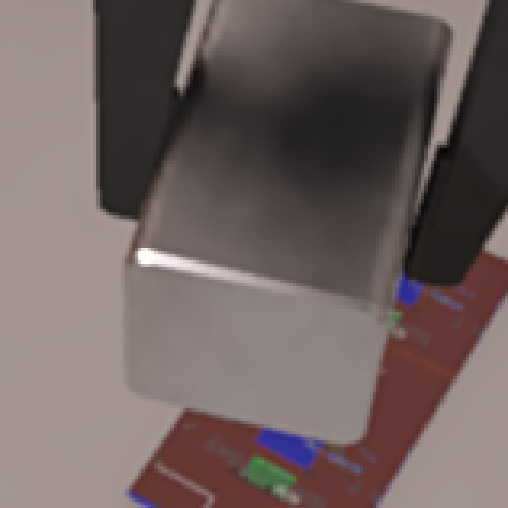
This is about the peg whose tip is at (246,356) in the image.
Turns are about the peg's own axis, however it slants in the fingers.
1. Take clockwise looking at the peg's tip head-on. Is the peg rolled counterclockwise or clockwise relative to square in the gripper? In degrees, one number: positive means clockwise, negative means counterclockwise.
-10

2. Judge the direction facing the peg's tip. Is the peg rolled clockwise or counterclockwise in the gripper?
Counterclockwise

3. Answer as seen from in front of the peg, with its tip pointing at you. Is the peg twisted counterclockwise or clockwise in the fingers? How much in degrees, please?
10 degrees counterclockwise
